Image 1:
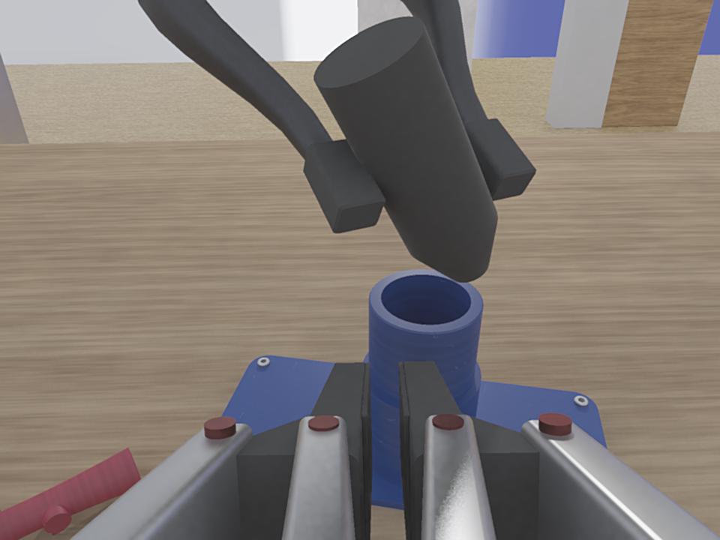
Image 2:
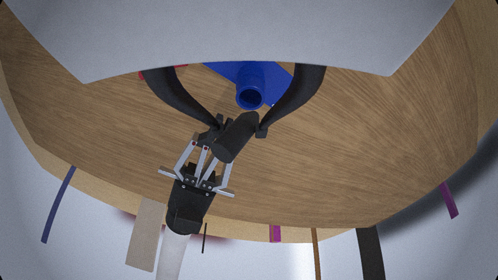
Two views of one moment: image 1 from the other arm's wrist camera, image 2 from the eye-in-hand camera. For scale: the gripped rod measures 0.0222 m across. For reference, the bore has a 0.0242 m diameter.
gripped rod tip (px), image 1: (468, 266)
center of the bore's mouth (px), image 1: (425, 298)
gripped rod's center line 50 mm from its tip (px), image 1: (387, 93)
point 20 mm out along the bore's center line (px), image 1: (430, 232)
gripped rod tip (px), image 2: (254, 115)
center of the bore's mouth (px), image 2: (250, 99)
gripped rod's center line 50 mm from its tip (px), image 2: (227, 146)
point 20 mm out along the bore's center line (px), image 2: (249, 110)
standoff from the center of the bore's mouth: 14.0 mm
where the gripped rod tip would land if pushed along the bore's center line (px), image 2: (254, 107)
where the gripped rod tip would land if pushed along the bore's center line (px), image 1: (463, 313)
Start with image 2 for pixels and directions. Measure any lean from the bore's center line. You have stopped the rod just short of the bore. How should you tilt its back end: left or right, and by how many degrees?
Right, 28°
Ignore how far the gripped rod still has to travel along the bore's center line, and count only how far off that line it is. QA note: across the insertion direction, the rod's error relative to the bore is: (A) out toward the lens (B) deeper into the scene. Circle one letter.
B
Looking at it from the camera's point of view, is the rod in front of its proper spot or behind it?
behind
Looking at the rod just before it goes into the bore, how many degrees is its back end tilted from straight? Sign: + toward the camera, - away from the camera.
+2°
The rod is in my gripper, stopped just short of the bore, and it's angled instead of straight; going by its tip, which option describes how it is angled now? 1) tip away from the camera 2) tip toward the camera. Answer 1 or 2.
1
